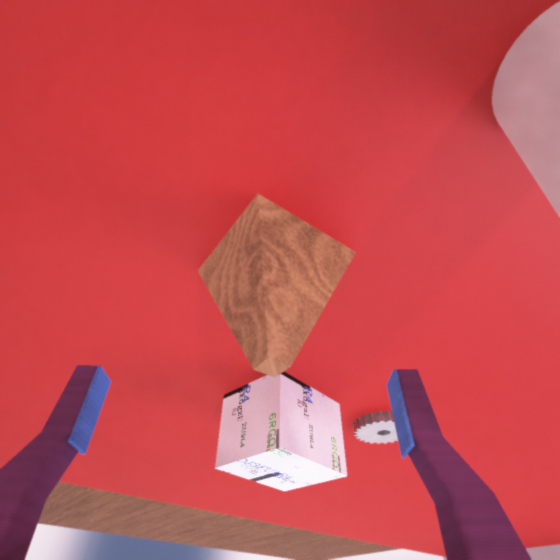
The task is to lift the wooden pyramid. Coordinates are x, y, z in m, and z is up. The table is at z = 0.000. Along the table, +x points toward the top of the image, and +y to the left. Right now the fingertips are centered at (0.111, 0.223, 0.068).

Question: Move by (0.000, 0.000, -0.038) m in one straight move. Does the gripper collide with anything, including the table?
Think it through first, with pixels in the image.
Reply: Path of the gripper's tip: (248, 375) to (254, 291)
Height above the table: 0.068 m to 0.030 m
Nothing is in the way.
Answer: No
